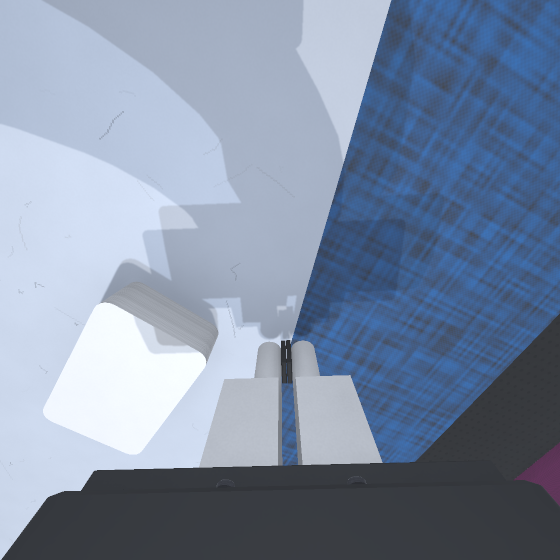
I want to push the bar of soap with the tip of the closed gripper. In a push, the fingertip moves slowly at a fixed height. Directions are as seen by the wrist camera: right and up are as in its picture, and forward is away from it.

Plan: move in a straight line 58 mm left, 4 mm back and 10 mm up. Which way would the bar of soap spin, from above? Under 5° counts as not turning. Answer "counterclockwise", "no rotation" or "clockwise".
counterclockwise
